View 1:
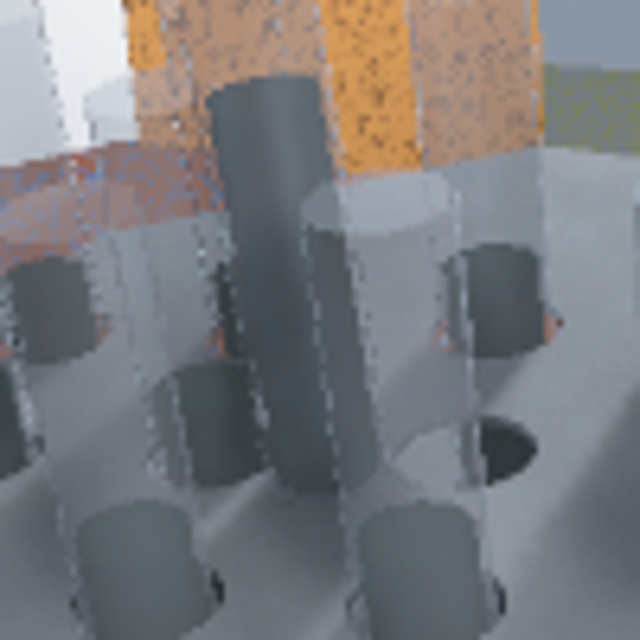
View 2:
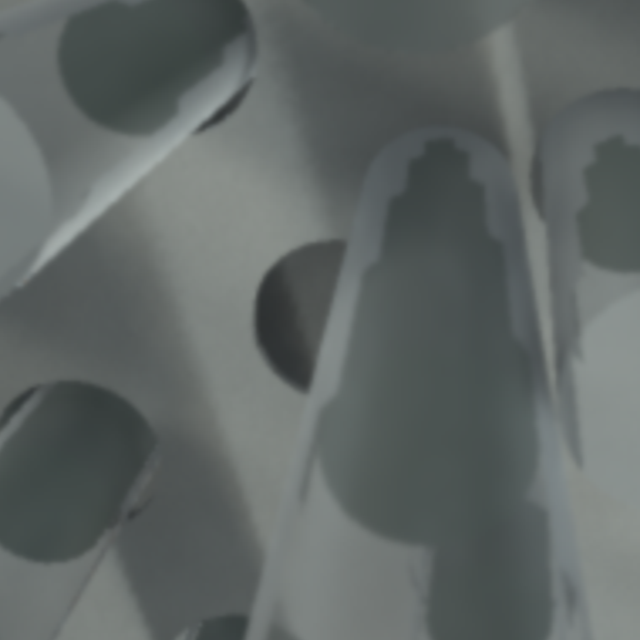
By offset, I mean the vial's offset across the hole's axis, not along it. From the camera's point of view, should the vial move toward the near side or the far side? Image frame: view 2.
Toward the far side.
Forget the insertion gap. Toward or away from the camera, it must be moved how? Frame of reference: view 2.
Away from the camera
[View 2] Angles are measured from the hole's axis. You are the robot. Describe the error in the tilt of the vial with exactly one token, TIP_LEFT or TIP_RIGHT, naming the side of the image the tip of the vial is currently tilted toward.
TIP_LEFT
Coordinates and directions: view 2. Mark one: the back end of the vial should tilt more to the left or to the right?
left
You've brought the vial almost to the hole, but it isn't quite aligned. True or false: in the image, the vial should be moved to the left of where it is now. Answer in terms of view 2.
True
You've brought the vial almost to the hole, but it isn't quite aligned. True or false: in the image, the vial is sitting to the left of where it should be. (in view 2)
False
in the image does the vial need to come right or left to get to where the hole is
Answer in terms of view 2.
left
